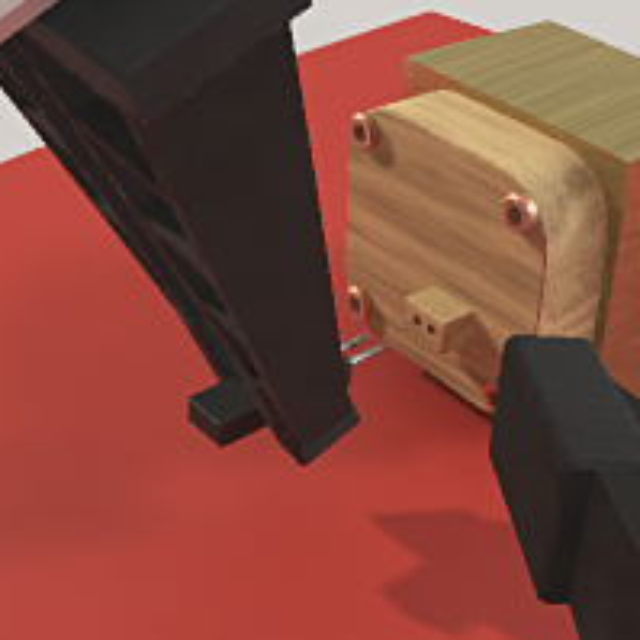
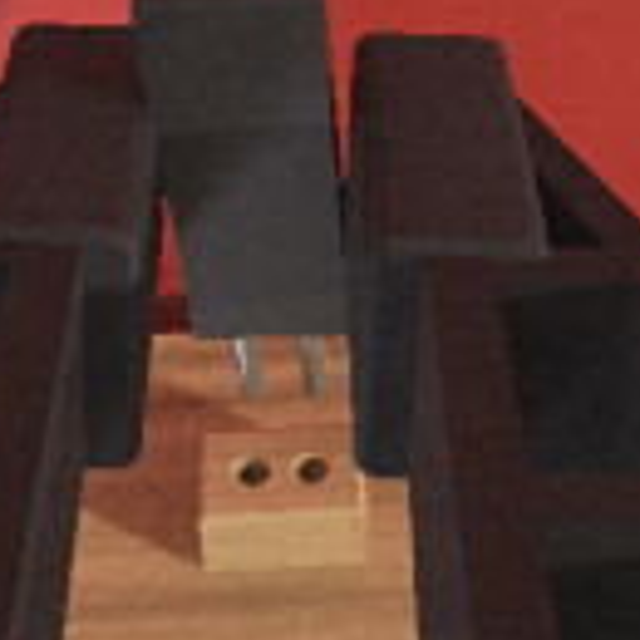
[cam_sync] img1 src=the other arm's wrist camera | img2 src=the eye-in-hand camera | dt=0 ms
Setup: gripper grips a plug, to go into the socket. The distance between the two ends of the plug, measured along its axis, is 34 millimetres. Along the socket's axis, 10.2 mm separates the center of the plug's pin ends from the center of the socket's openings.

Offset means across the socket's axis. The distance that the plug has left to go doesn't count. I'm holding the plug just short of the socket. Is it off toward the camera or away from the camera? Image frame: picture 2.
It's off toward the camera.
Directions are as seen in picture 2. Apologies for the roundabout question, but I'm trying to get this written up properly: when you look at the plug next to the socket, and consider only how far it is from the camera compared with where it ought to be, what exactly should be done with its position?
Move it farther from the camera
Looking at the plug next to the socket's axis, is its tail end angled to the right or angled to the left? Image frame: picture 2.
Left
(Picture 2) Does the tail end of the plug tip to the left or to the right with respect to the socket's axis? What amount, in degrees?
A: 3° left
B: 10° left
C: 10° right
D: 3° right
A
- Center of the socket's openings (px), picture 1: [423, 326]
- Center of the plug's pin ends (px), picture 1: [375, 341]
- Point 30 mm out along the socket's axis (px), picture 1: [277, 388]
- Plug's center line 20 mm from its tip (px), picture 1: [279, 387]
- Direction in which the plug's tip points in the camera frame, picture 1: [0.81, -0.40, 0.43]
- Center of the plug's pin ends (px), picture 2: [285, 388]
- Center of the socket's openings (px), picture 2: [281, 469]
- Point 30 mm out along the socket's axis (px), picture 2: [267, 157]
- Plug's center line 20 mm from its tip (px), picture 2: [254, 168]
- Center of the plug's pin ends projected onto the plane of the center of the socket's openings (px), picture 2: [288, 479]
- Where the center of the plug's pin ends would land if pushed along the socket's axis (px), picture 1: [422, 321]
